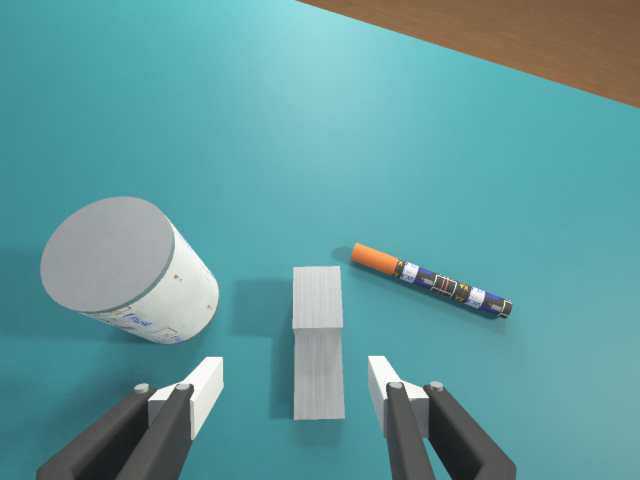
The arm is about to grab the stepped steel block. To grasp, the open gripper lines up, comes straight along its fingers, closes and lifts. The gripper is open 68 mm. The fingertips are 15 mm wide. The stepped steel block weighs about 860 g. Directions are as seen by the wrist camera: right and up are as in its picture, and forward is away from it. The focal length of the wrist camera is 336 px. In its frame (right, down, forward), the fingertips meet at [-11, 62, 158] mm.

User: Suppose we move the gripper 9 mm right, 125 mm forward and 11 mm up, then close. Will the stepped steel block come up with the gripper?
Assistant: Yes

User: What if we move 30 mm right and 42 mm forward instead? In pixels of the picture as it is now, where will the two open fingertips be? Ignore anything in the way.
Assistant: [293, 344] and [408, 344]

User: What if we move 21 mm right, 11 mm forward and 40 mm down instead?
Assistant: [271, 443] and [406, 442]

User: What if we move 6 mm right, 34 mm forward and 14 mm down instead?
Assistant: [250, 373] and [370, 372]

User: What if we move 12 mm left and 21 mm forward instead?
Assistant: [211, 357] and [339, 356]
